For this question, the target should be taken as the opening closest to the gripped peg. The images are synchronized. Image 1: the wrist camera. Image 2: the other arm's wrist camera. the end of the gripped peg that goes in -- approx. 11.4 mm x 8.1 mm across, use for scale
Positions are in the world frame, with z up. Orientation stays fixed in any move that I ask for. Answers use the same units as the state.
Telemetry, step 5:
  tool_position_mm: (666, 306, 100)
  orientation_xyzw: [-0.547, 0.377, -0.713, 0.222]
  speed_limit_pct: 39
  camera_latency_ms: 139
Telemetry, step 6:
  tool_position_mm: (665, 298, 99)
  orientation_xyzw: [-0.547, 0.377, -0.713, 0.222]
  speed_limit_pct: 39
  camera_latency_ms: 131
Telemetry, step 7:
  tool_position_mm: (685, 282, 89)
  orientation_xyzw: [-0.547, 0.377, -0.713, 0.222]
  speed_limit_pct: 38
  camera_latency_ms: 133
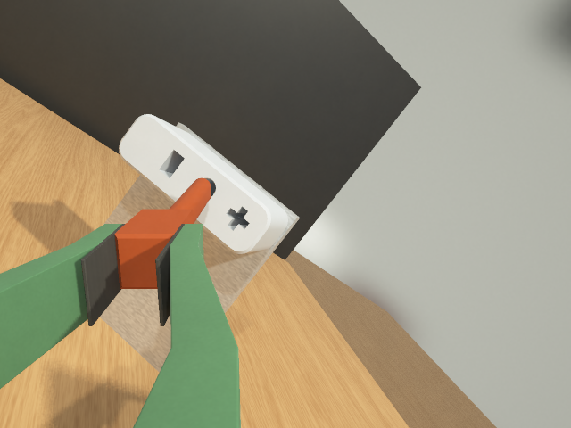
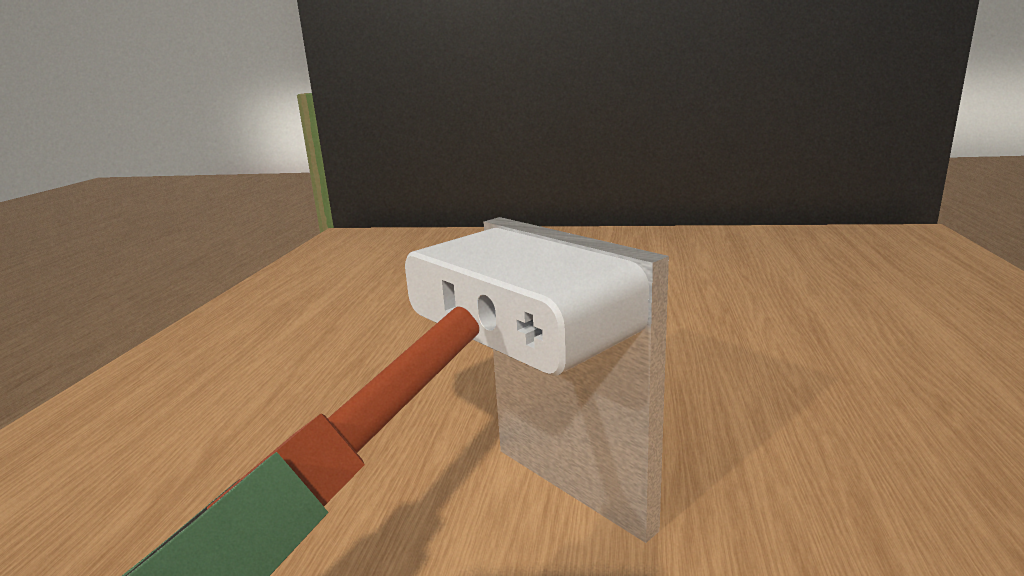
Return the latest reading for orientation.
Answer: [-0.547, 0.377, -0.713, 0.222]

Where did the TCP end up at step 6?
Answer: (665, 298, 99)
